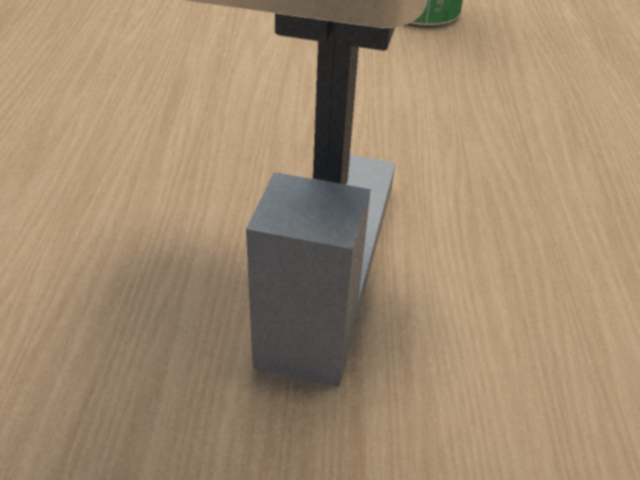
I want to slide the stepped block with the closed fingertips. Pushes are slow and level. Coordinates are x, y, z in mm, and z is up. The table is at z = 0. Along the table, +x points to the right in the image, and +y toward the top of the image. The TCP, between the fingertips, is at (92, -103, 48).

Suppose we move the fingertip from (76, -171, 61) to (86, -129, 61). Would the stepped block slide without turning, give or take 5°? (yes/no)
yes
